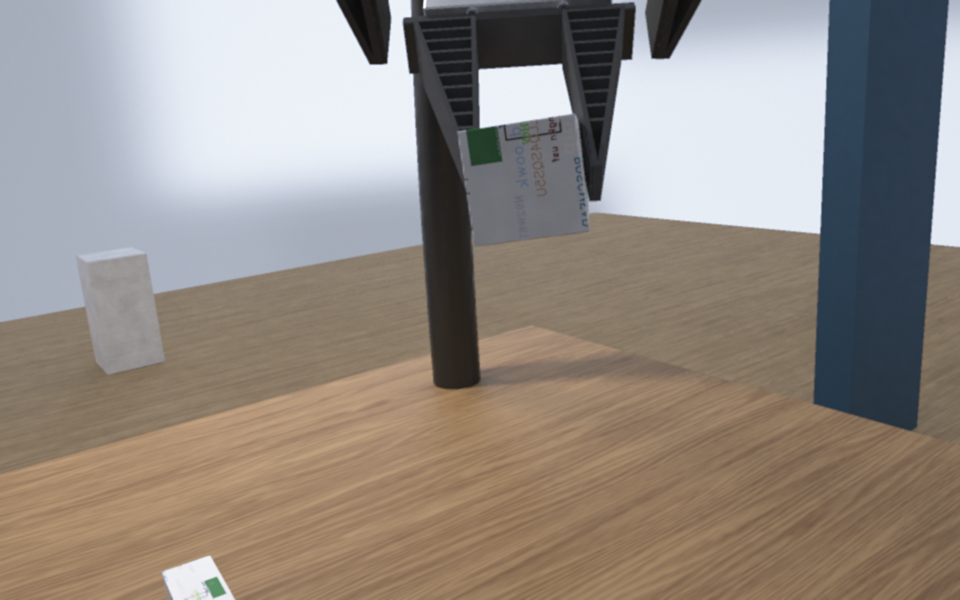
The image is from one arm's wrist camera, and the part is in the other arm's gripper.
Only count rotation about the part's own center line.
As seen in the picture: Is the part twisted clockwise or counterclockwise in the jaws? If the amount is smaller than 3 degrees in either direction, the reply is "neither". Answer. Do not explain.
Counterclockwise
